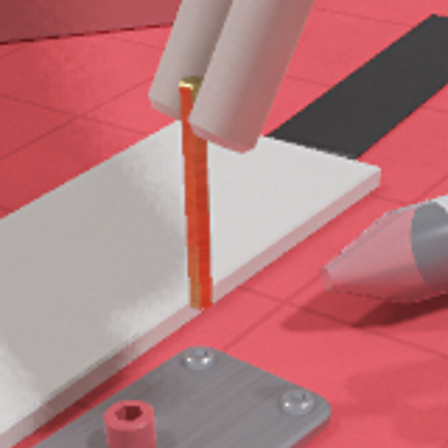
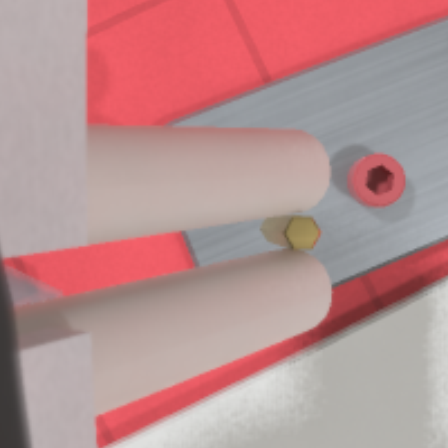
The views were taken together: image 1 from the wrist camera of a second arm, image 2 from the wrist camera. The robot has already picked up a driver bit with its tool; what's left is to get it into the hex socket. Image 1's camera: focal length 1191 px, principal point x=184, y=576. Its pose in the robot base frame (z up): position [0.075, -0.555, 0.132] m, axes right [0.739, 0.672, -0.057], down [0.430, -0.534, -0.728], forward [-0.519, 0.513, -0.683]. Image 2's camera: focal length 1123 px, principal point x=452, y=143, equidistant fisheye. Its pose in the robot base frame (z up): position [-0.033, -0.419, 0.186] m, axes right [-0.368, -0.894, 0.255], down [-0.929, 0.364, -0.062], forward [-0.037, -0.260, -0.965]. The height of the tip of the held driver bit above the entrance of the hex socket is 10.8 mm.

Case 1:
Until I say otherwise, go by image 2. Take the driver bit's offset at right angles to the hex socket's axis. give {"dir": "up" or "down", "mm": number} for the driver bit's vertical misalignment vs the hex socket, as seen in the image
{"dir": "down", "mm": 7.1}
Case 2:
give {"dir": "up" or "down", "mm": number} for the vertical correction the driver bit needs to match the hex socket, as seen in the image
{"dir": "up", "mm": 7.1}
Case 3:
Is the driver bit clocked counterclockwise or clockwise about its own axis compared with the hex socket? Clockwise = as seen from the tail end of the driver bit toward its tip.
Clockwise
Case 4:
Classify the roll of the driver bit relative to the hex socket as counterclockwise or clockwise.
Clockwise
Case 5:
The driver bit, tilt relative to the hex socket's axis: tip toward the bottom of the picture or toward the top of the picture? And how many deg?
Up, 0.1°
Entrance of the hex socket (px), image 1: x=128, y=413
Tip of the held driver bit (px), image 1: x=201, y=304
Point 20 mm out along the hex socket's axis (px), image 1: x=116, y=301
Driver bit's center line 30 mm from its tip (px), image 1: x=194, y=117
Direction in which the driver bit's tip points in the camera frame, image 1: [0.04, 0.73, 0.68]
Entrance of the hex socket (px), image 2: x=379, y=180
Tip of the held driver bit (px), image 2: x=274, y=228
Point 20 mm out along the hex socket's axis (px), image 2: x=409, y=175
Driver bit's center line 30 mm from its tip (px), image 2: x=297, y=232
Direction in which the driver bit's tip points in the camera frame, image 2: [-0.24, 0.06, 0.97]
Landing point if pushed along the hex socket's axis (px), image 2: x=267, y=227
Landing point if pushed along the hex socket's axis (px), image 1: x=204, y=362
